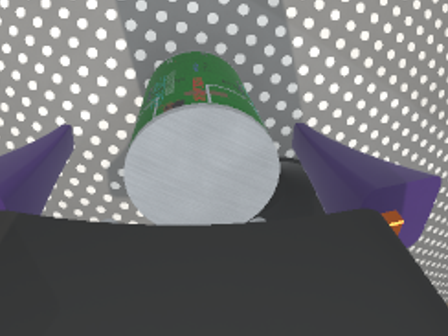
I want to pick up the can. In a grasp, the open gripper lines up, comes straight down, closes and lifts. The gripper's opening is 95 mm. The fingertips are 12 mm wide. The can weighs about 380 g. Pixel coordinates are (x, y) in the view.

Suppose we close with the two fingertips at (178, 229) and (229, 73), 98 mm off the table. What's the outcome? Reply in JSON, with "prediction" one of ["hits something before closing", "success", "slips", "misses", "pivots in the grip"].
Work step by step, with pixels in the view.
Way in: clear.
The fingers overlap it by 12 mm from their tips.
Width at the pads: 73 mm
Once gripped, the pads press on it head-on.
Weight: about 380 g
Center of mass: (197, 128), 1 mm horizontally from the middle of where it's gripped
The pads can hold that.
Answer: {"prediction": "success"}
